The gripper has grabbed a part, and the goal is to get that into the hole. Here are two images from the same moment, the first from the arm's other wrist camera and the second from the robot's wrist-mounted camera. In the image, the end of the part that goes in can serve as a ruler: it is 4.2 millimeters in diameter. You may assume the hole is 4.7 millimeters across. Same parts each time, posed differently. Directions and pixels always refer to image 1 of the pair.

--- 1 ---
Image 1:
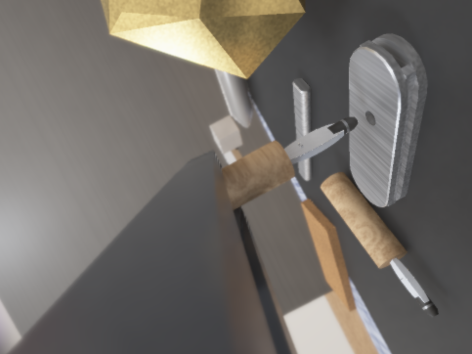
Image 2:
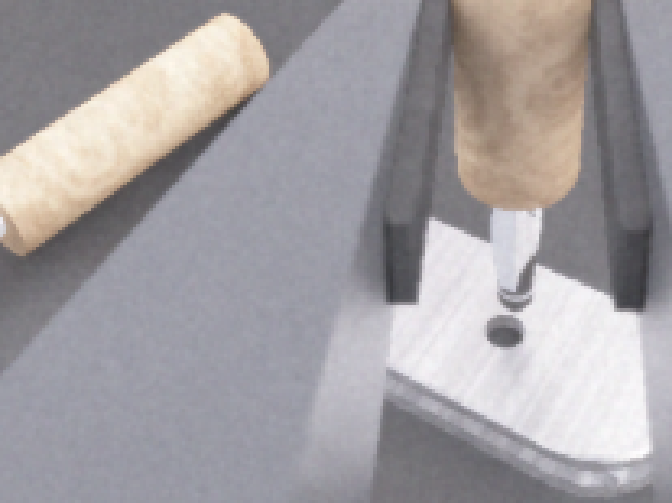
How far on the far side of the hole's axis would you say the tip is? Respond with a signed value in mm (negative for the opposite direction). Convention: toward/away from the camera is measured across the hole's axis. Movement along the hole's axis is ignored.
0.4

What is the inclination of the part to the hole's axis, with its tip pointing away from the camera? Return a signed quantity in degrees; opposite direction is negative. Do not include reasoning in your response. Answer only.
2.1

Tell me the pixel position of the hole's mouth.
(370, 118)

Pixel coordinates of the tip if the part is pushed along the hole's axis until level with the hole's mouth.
(367, 114)

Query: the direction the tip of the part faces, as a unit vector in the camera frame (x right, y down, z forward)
[0.88, -0.47, 0.01]

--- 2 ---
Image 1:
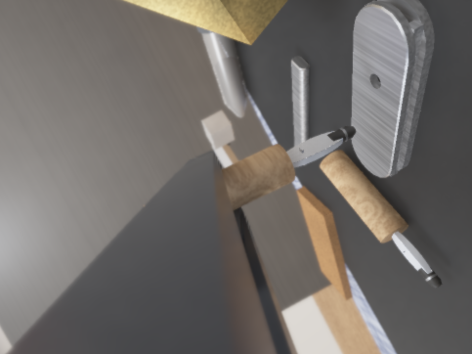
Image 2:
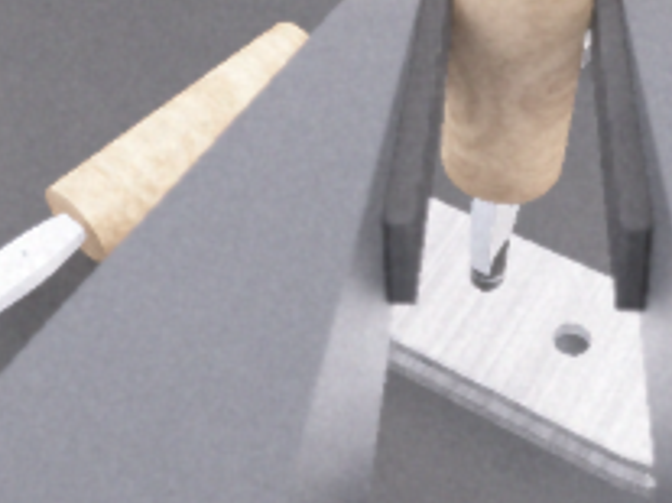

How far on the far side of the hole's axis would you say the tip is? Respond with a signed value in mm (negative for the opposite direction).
4.1

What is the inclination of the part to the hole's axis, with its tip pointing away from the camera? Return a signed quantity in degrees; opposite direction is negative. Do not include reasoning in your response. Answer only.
4.9

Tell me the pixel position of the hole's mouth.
(375, 81)

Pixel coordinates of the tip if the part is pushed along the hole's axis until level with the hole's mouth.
(383, 113)

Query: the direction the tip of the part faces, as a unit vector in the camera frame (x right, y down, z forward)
[0.90, -0.43, 0.10]

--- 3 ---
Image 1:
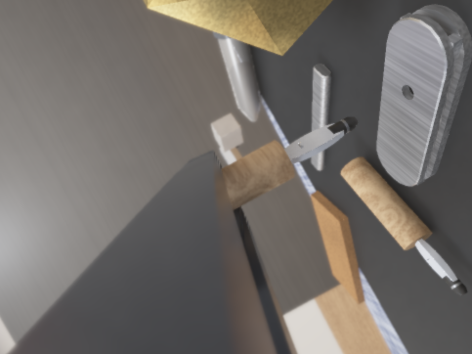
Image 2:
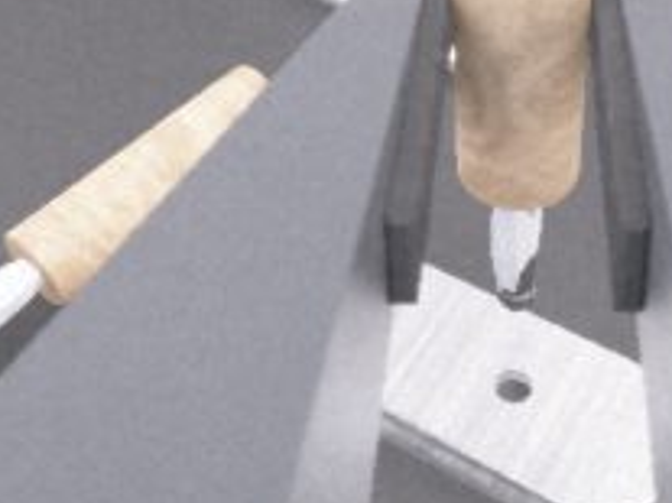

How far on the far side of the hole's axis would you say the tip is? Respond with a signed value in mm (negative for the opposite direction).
0.0

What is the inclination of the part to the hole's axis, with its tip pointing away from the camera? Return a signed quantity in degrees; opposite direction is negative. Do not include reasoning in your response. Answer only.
0.0

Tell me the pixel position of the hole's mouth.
(407, 92)

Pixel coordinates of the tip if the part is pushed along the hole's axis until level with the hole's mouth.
(407, 92)

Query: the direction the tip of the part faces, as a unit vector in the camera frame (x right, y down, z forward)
[0.88, -0.47, 0.01]
